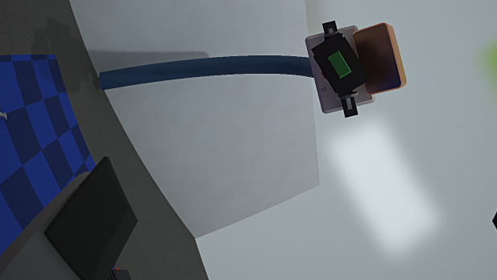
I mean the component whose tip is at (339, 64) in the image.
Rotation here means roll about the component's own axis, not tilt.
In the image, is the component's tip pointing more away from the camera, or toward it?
toward
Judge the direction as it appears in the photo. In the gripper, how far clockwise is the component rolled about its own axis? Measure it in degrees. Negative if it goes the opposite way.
-17
